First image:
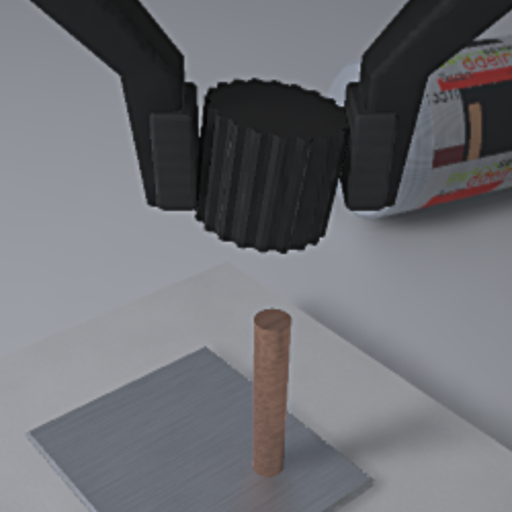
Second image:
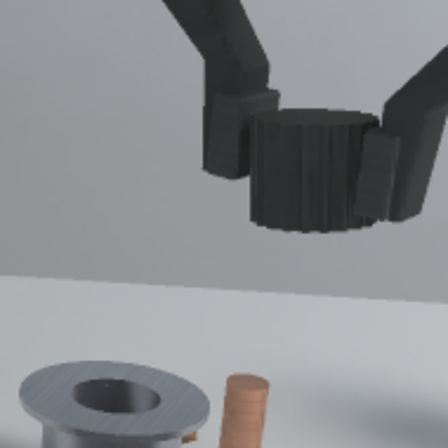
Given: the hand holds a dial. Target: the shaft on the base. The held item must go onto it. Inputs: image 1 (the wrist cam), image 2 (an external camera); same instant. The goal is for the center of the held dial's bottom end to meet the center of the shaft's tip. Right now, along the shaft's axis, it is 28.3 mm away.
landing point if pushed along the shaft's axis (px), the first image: (258, 353)
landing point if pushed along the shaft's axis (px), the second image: (292, 370)
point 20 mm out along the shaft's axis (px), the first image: (275, 229)
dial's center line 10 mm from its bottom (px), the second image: (314, 162)
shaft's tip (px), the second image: (248, 381)
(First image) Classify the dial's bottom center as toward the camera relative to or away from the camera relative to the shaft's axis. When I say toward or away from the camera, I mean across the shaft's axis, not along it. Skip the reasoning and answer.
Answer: toward
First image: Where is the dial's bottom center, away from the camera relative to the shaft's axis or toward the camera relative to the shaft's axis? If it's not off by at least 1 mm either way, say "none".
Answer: toward
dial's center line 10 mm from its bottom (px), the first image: (270, 157)
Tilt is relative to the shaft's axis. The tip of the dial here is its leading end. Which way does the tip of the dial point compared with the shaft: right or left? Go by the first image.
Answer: Left
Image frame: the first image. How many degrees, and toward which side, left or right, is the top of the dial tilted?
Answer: 8 degrees, right
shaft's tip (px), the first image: (272, 319)
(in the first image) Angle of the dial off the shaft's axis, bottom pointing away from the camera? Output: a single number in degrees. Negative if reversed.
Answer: 0
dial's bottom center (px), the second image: (313, 220)
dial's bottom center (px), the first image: (260, 217)
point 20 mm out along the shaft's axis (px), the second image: (261, 274)
